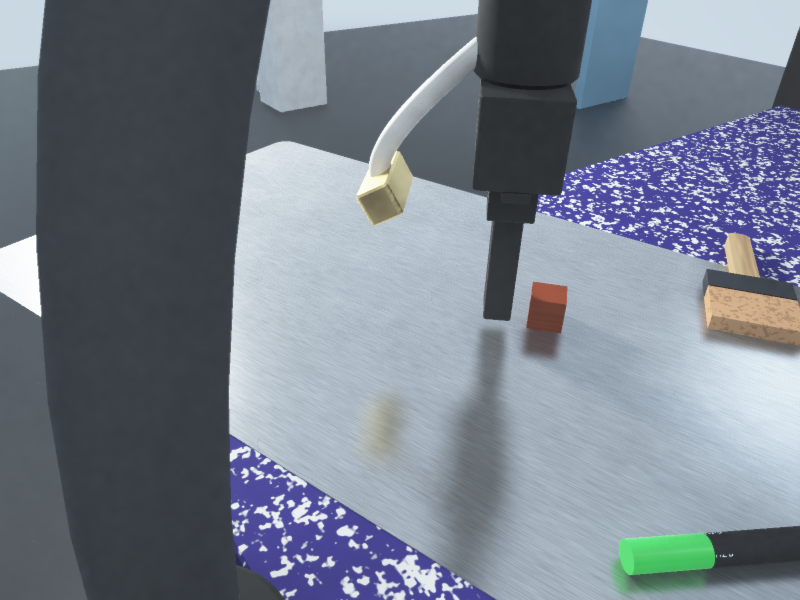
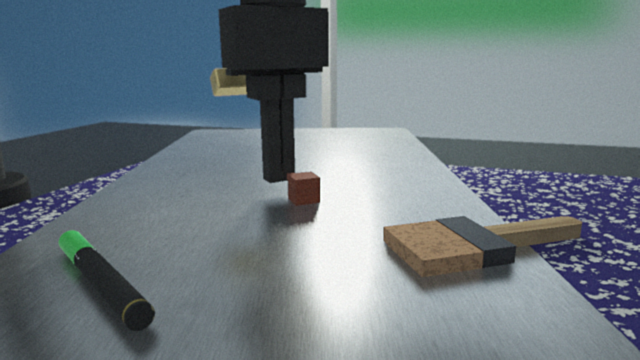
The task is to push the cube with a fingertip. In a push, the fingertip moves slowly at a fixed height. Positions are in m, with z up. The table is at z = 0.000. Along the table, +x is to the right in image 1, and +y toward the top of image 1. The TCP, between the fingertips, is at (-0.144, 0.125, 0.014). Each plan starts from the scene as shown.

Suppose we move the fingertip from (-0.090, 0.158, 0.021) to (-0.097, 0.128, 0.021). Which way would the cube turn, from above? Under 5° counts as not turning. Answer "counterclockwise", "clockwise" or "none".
clockwise

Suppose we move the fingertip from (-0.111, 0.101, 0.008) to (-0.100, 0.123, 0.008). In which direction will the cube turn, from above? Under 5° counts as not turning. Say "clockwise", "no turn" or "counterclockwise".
counterclockwise

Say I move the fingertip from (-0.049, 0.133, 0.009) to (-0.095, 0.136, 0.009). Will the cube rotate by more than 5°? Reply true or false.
true

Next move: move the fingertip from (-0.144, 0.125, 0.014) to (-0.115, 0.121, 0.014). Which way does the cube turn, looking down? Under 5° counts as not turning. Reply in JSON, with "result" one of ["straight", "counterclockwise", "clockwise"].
{"result": "counterclockwise"}

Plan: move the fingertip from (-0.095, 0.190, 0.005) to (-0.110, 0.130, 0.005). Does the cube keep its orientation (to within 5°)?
No

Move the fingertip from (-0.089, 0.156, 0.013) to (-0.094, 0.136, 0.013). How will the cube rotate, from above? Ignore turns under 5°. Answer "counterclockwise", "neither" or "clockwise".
clockwise

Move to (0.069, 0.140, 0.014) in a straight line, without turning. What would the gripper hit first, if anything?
The cube

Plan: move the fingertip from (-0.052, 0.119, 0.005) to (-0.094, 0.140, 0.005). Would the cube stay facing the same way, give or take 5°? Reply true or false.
false

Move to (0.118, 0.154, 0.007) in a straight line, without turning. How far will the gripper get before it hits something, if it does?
About 0.015 m

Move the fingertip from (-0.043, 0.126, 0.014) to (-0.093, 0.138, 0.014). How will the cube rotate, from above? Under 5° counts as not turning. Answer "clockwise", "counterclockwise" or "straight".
counterclockwise
